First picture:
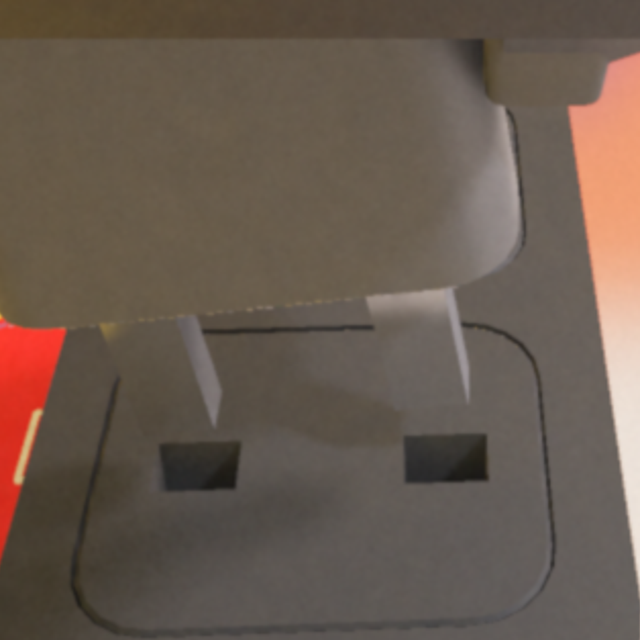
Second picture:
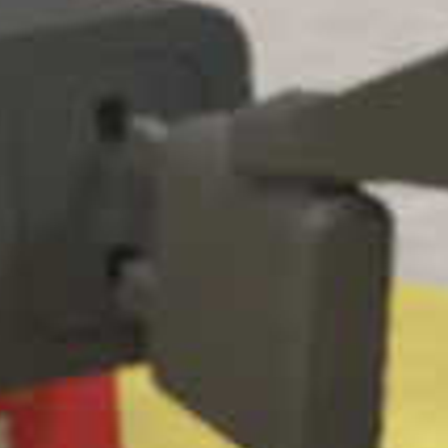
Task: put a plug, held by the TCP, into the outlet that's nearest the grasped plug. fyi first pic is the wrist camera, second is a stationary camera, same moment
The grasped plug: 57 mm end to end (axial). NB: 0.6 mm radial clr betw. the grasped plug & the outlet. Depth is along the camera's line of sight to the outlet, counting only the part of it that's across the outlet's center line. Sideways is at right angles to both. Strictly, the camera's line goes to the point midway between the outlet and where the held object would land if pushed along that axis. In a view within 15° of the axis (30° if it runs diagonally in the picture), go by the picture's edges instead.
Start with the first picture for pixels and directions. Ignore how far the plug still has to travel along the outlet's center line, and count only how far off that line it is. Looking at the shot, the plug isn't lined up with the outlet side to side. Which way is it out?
Left
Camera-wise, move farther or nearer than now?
Nearer
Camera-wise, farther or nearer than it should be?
Farther
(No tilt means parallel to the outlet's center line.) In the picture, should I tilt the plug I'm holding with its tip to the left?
Yes
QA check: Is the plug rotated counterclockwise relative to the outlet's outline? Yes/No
No
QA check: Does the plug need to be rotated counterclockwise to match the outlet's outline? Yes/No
Yes
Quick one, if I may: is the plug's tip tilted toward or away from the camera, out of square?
Toward
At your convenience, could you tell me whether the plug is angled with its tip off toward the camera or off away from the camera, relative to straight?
Toward
